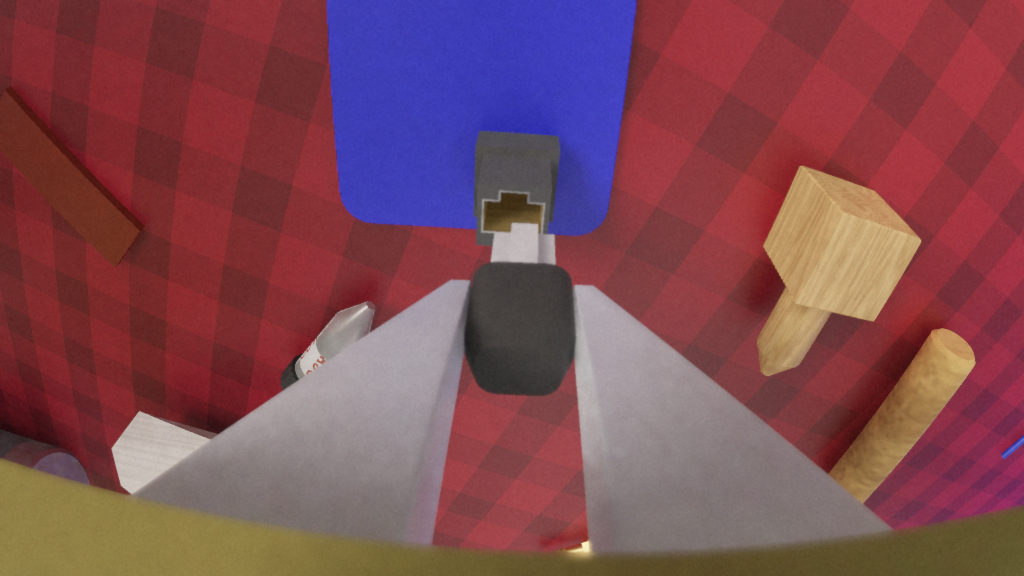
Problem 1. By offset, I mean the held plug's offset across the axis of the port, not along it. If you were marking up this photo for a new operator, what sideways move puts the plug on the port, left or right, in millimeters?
Left, 2.6 mm

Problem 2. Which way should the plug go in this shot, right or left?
It should go left.

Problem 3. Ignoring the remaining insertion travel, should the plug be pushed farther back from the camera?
No.

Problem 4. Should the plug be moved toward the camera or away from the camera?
toward the camera

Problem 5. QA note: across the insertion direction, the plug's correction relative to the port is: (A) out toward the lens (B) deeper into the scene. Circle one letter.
A
